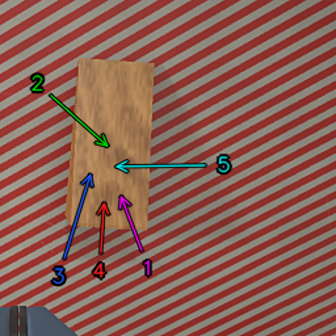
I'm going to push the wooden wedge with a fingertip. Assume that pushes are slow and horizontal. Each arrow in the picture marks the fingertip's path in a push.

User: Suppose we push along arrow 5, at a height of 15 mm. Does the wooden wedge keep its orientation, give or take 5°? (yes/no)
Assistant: yes

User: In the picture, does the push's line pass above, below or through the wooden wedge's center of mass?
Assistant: Through it

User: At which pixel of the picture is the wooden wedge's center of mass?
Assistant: (108, 165)

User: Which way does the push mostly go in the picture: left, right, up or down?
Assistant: left
